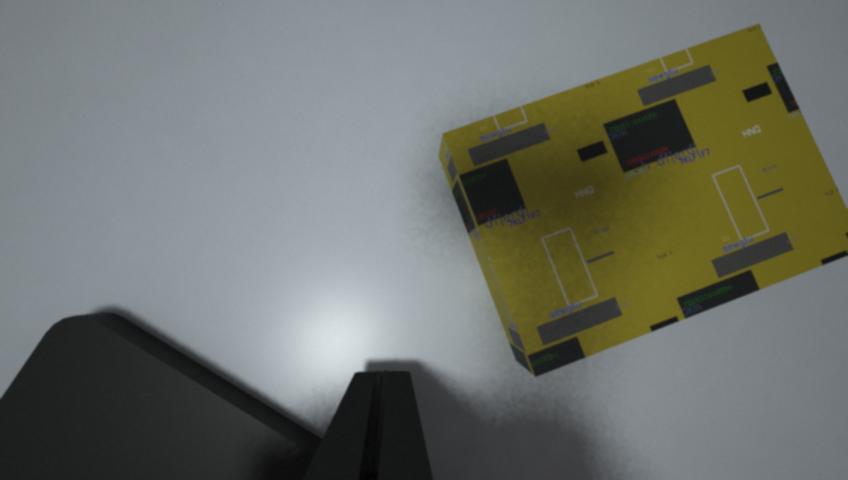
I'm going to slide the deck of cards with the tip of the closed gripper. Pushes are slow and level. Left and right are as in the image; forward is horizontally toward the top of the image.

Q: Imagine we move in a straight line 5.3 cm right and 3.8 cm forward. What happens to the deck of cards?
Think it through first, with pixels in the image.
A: The push goes from (383, 377) to (559, 247).
In the image, it goes mostly right.
The center of mass is at (632, 198). Projected to the push's height, it's at (626, 200).
The push's line passes through the center of mass.
Pushing right, through the center of mass, slides it with almost no turn.
Answer: It slides along with almost no turn.
